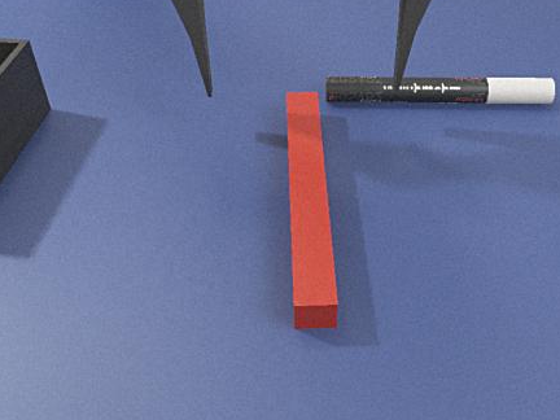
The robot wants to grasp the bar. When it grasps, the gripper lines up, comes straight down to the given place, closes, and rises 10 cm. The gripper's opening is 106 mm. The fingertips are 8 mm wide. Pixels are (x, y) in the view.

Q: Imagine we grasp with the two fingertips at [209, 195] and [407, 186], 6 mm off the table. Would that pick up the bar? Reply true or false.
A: true
